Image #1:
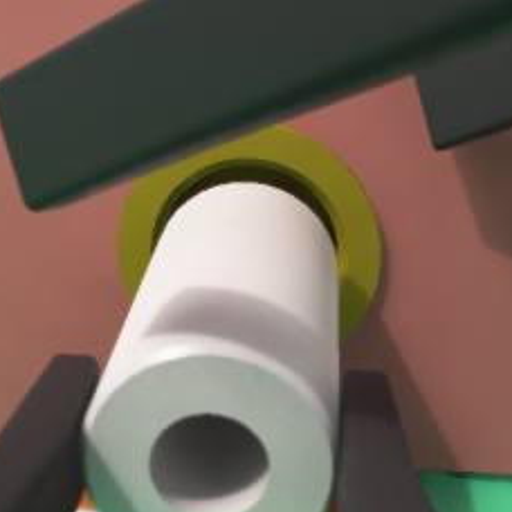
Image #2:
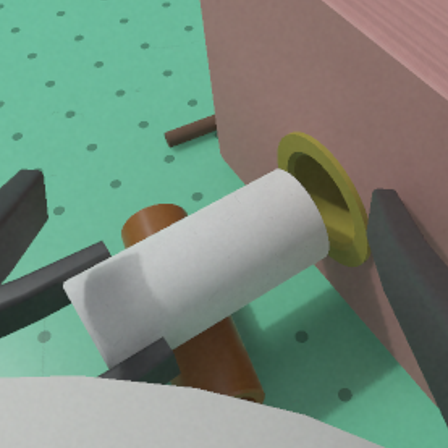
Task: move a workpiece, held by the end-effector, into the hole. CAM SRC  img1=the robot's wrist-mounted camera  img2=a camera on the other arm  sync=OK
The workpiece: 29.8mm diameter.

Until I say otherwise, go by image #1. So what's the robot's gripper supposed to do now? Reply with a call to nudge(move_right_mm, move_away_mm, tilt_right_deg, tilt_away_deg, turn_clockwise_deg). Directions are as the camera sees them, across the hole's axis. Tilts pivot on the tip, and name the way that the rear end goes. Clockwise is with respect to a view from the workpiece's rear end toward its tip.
nudge(0.0, -0.2, 0, 0, 0)
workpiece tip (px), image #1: (246, 271)
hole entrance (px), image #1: (249, 255)
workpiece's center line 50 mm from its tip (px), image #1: (221, 402)
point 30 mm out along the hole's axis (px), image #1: (237, 320)
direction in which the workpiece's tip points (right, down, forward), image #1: [-0.01, -0.45, 0.90]
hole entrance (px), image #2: (319, 202)
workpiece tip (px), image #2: (298, 214)
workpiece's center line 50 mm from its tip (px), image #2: (148, 299)
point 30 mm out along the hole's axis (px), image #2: (234, 250)
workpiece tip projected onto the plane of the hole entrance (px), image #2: (319, 202)
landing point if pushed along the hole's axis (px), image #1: (249, 256)
